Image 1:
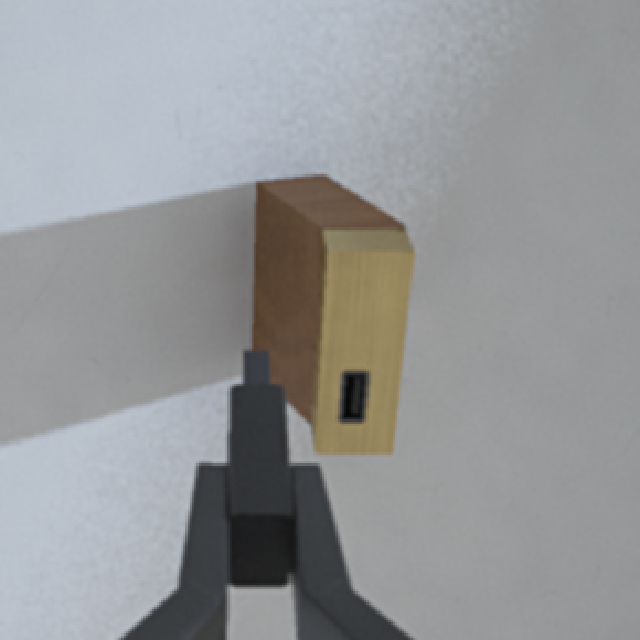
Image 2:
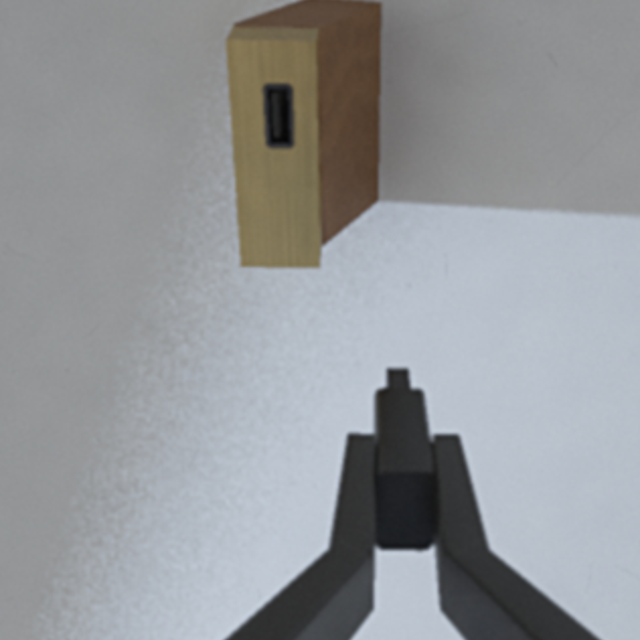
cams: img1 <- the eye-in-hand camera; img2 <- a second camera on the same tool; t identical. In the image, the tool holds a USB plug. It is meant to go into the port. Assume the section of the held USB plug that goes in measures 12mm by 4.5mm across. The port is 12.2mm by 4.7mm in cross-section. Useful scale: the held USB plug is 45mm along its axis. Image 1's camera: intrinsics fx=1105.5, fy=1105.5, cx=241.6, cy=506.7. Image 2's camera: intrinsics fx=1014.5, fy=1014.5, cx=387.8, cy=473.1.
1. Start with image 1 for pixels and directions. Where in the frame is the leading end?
[255, 378]
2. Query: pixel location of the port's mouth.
[353, 397]
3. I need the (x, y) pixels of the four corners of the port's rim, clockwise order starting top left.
[345, 373], [365, 374], [361, 419], [342, 419]
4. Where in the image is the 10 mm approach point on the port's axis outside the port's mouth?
[358, 417]
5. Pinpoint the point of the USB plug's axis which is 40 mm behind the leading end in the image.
[259, 530]
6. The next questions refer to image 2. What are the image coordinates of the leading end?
[397, 396]
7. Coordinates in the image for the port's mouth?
[279, 116]
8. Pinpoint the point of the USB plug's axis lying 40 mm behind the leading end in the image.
[404, 497]
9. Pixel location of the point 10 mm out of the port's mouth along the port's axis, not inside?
[275, 128]
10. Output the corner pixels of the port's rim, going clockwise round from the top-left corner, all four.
[267, 87], [288, 88], [290, 144], [269, 143]
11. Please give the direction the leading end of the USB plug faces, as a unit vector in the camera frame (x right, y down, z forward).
[-0.02, -0.47, 0.88]
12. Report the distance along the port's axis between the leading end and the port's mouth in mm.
62.5 mm
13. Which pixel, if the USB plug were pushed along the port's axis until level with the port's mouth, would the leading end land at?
[391, 269]
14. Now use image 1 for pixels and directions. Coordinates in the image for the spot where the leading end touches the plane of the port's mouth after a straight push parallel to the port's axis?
[248, 250]
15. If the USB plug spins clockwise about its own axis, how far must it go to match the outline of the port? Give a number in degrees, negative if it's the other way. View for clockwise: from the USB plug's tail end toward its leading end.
0
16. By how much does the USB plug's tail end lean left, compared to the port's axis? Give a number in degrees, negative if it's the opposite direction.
1
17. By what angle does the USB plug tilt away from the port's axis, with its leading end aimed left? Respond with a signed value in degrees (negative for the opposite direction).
-1
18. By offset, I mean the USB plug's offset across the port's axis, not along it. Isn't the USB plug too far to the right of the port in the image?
No
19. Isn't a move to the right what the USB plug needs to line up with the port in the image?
Yes
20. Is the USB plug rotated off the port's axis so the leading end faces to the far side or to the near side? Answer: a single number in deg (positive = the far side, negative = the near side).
-6
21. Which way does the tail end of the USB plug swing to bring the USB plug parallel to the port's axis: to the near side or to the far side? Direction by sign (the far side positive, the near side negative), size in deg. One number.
-6
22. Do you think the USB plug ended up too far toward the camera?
Yes
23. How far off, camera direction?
40.1 mm too close to the camera.
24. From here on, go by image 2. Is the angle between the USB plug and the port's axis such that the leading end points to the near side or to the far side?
Far side
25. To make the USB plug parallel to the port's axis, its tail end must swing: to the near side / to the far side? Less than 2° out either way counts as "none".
Far side
